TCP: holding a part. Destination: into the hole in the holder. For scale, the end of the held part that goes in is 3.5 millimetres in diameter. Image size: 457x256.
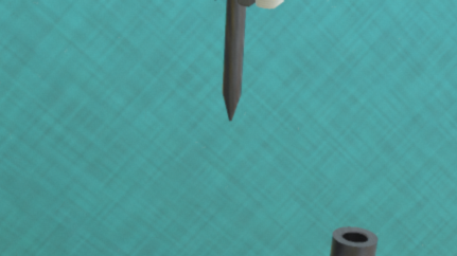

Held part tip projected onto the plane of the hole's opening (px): [226, 187]
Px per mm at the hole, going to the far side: 2.4
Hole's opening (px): [355, 236]
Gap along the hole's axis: 13.8 mm
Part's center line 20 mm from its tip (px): [235, 12]
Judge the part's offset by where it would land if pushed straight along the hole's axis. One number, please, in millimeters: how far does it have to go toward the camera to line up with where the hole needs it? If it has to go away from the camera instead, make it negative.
+16.7 mm
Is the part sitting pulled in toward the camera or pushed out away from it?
Pushed out away from the camera, 16.7 mm.
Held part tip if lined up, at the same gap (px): [365, 166]
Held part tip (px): [230, 120]
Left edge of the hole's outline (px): [342, 235]
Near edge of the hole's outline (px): [355, 242]
